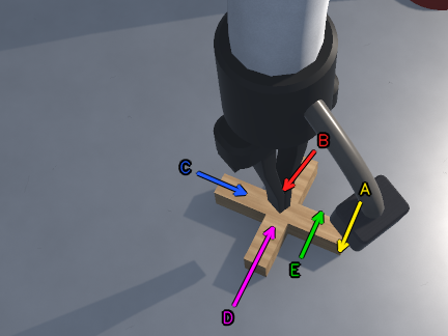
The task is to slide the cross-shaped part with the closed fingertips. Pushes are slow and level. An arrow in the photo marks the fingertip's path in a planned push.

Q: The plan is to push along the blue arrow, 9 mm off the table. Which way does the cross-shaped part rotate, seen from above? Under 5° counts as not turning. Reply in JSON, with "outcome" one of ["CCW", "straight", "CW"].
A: {"outcome": "straight"}
